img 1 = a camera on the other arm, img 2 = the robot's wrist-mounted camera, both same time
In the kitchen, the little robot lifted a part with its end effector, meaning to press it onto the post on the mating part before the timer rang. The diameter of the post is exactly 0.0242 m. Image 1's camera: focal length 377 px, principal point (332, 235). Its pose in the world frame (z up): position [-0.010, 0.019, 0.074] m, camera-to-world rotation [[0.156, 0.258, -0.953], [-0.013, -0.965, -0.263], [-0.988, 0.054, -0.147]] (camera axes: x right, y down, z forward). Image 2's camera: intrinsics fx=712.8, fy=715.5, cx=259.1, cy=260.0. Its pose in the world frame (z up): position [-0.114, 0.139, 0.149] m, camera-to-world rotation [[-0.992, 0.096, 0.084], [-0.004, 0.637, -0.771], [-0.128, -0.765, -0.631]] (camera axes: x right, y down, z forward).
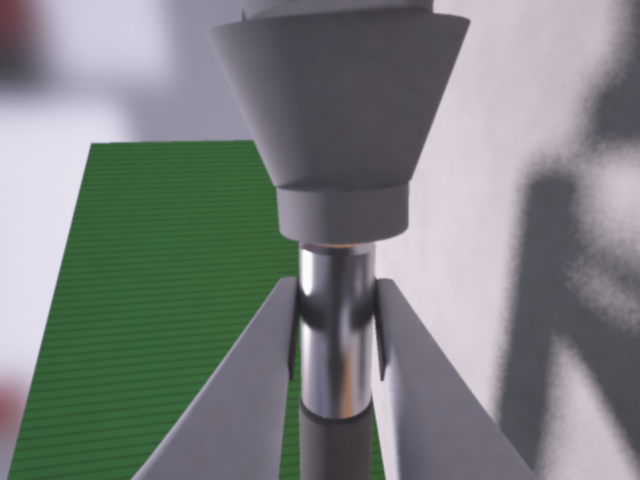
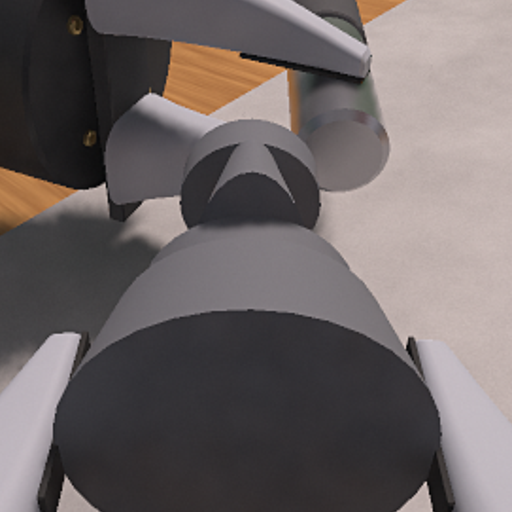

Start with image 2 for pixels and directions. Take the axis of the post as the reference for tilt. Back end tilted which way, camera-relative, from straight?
Toward the camera.
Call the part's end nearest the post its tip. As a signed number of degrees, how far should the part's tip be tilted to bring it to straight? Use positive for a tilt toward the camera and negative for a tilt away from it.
+2°
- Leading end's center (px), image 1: (343, 227)
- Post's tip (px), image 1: (337, 237)
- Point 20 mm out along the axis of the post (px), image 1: (338, 173)
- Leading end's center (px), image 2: (250, 179)
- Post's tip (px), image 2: (341, 156)
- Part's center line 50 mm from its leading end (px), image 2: (249, 325)
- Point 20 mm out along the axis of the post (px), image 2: (349, 205)
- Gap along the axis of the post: 9 mm
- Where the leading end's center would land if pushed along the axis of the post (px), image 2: (251, 158)
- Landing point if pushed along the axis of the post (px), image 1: (343, 261)
